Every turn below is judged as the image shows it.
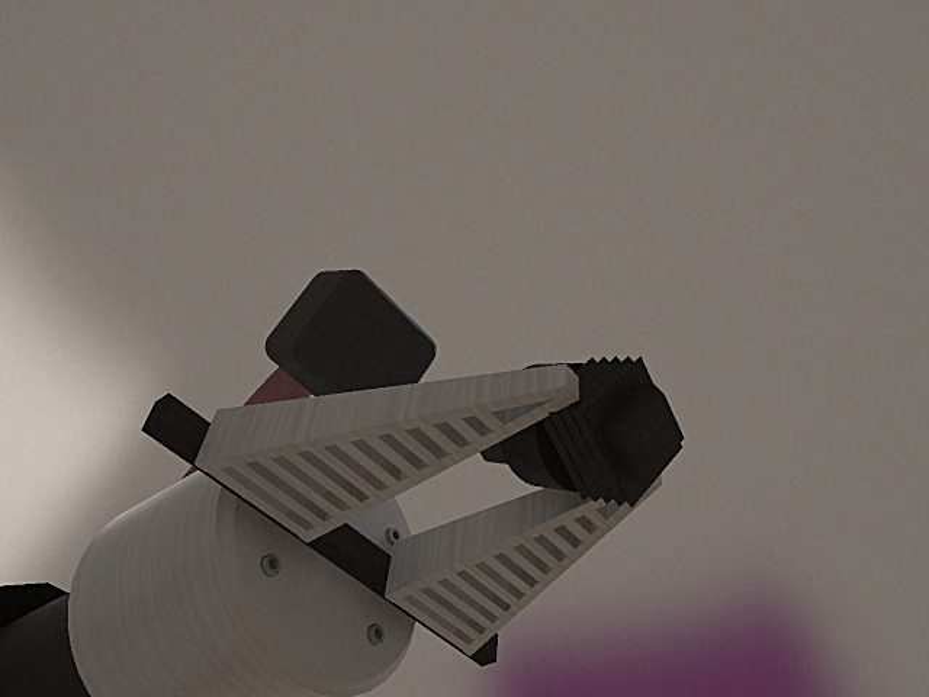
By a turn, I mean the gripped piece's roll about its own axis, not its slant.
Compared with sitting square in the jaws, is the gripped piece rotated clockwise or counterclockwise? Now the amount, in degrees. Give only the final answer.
clockwise, 19°
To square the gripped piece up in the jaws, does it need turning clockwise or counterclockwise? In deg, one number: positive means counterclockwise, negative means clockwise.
19
